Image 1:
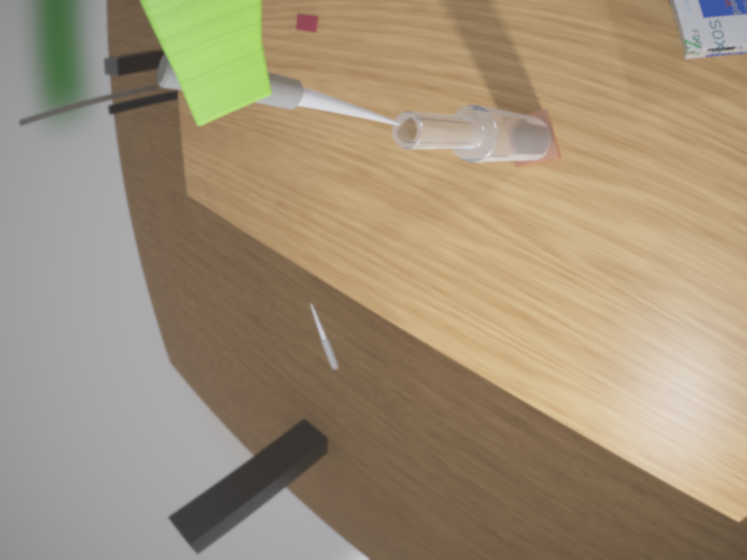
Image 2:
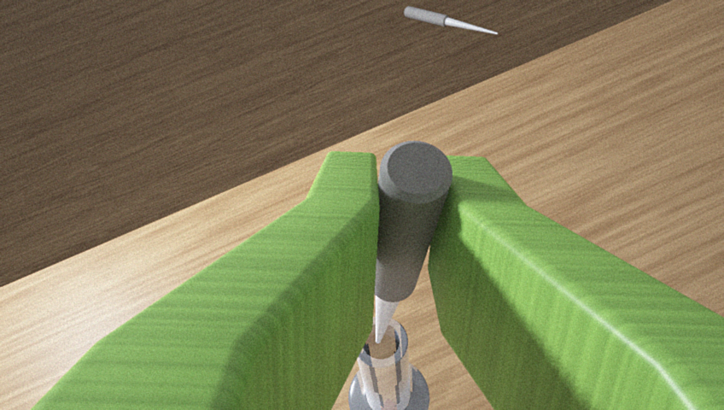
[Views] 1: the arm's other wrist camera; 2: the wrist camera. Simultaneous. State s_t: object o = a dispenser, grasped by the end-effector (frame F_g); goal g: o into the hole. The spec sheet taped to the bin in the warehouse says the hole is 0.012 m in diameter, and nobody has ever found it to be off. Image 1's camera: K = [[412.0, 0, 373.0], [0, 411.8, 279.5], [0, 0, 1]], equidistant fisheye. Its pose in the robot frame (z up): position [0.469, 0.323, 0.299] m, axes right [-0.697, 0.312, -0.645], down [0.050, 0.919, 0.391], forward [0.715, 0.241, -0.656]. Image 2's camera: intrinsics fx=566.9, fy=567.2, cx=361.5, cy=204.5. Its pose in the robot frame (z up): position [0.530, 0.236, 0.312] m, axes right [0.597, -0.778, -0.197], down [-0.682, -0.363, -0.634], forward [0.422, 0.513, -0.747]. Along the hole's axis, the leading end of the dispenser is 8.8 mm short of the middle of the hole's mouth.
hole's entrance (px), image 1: (406, 130)
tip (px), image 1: (397, 123)
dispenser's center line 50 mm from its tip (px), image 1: (304, 97)
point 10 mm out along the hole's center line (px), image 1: (391, 129)
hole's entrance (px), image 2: (380, 340)
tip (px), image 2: (378, 341)
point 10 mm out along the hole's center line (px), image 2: (379, 328)
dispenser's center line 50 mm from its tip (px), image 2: (390, 285)
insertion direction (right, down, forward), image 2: [0.08, 0.57, 0.81]
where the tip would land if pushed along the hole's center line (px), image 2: (379, 351)
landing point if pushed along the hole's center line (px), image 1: (410, 124)
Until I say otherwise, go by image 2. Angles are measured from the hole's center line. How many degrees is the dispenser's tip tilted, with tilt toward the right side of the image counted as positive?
-5°
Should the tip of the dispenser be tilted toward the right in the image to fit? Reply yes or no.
yes
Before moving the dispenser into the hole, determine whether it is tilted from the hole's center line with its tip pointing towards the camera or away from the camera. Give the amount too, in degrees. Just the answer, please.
away, 9°
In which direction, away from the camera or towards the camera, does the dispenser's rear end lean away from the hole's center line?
towards
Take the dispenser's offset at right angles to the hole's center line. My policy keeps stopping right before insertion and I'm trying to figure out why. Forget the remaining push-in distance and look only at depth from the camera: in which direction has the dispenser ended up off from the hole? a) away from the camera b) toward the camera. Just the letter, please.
b
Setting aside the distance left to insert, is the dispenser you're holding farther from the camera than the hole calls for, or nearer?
Nearer
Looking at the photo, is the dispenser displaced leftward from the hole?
Yes
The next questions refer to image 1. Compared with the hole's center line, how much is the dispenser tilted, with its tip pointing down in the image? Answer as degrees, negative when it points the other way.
10
